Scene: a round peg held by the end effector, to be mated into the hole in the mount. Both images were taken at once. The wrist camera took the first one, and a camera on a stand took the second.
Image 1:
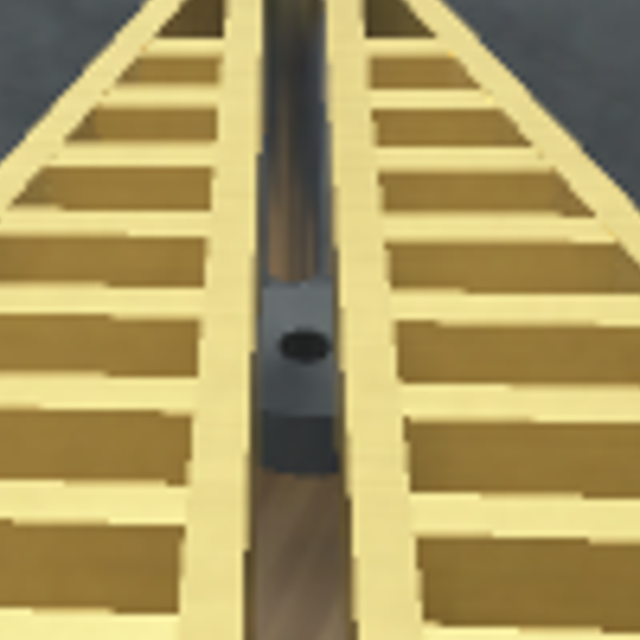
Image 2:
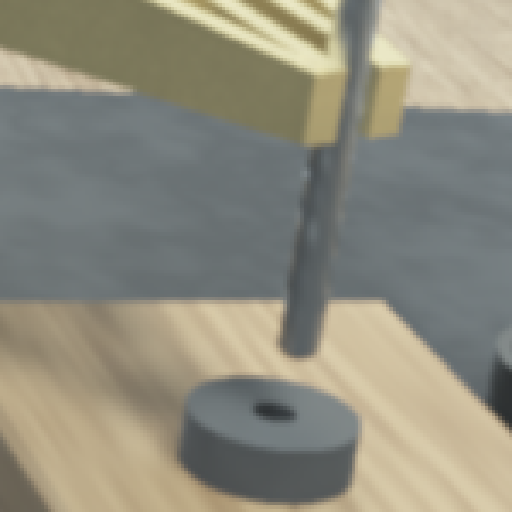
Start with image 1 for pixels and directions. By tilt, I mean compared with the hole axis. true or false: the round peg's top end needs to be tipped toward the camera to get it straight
true

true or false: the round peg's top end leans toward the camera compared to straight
false

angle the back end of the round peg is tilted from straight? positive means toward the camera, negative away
-2°

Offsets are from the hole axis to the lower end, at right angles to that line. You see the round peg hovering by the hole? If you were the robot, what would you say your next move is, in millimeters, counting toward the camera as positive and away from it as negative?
+0.9 mm

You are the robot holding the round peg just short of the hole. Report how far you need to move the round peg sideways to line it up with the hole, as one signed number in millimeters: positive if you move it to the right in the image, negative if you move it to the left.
+1.0 mm

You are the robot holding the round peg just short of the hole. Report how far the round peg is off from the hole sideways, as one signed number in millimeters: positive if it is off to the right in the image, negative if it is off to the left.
-1.0 mm

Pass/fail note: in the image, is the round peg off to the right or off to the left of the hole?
Off to the left
